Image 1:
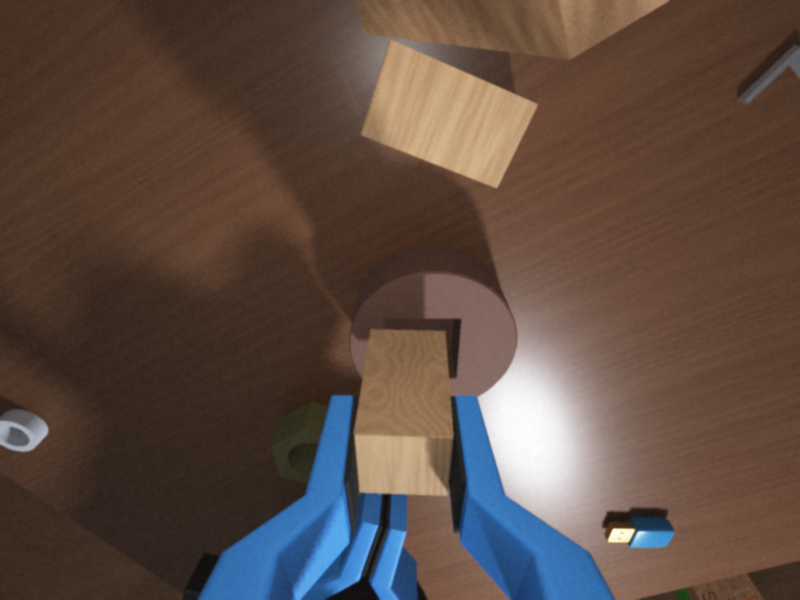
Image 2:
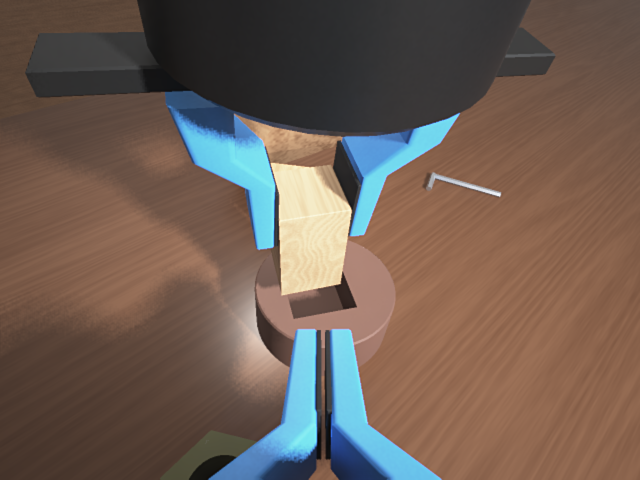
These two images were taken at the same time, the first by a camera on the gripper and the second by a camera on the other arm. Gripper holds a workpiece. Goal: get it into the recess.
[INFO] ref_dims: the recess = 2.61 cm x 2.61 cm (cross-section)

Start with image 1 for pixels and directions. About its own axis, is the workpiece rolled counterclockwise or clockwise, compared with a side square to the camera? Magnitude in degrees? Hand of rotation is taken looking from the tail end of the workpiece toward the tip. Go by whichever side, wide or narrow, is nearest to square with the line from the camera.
Counterclockwise, 1°
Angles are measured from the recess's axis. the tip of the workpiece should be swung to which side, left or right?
left
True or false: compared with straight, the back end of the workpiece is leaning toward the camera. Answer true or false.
false
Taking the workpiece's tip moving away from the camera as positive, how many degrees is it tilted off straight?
-3°
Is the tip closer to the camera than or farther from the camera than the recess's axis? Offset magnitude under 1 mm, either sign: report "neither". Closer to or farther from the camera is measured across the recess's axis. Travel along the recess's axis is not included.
Closer
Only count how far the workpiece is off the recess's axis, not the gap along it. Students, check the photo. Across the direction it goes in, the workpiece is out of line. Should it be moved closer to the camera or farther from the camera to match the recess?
Farther
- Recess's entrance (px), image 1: [421, 349]
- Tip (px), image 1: [407, 357]
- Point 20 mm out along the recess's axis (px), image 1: [424, 388]
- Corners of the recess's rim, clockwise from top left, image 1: [383, 318], [461, 318], [456, 378], [385, 378]
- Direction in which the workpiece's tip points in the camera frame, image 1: [0.04, -0.55, 0.84]
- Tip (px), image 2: [304, 266]
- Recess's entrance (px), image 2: [317, 287]
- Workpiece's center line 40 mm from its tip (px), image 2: [307, 192]
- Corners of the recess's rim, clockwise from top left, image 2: [280, 268], [338, 259], [357, 307], [293, 319]
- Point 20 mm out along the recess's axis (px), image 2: [321, 254]
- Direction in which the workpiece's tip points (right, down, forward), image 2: [-0.05, 0.66, 0.75]
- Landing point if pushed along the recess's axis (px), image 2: [303, 281]
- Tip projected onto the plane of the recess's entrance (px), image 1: [407, 340]
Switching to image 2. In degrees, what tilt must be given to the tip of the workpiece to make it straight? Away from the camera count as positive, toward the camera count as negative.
-4°
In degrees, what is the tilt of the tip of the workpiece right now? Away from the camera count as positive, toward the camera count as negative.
+4°
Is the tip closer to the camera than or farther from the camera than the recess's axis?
Farther
